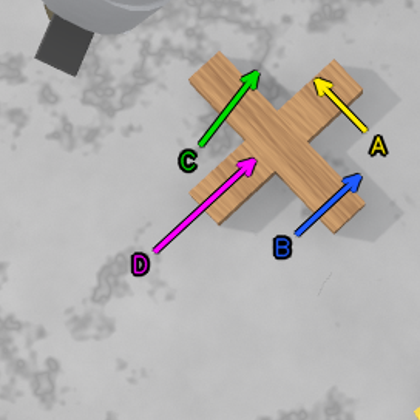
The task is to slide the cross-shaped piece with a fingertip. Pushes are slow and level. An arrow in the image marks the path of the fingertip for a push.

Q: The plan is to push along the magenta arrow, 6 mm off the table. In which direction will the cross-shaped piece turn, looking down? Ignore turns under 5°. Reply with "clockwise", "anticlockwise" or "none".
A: none
